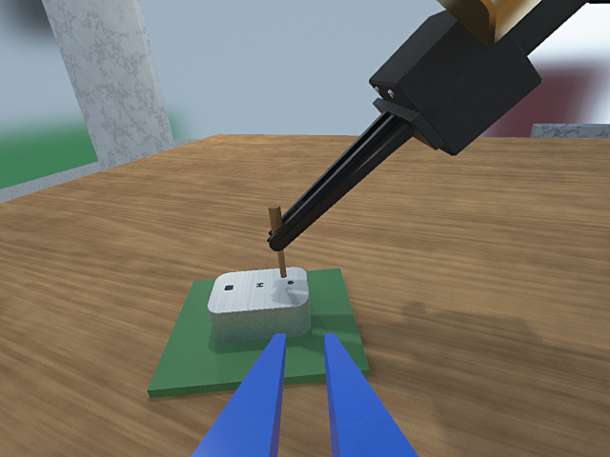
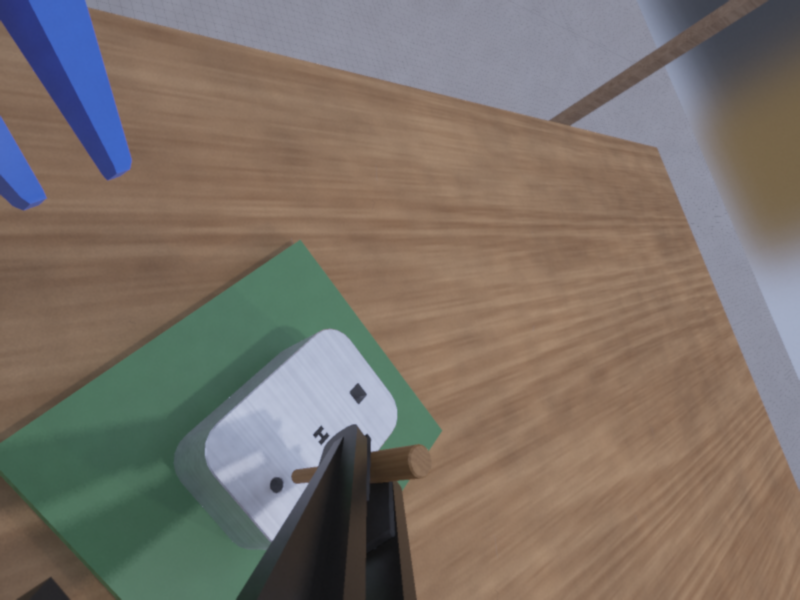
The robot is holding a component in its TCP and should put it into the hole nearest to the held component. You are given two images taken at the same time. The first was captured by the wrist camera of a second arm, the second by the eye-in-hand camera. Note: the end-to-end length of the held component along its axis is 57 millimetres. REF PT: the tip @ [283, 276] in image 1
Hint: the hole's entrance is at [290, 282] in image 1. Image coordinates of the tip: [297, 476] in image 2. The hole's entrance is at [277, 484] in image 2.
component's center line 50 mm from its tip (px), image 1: [275, 215]
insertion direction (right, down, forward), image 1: [0.06, 0.89, 0.44]
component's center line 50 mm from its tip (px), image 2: [402, 463]
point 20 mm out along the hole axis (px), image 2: [309, 479]
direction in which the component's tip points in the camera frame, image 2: [-0.68, 0.29, 0.67]
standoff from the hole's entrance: 5 mm
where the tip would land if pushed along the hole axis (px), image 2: [289, 477]
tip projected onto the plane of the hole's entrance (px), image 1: [284, 281]
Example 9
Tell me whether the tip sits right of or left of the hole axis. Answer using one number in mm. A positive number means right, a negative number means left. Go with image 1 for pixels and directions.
-5
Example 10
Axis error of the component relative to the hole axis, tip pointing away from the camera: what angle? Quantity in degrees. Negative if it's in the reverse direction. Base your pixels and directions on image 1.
-3
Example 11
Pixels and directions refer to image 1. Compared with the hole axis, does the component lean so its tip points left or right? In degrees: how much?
right, 1°
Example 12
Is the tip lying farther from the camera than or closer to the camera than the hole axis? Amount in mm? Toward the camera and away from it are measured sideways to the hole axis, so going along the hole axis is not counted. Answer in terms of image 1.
farther, 2 mm
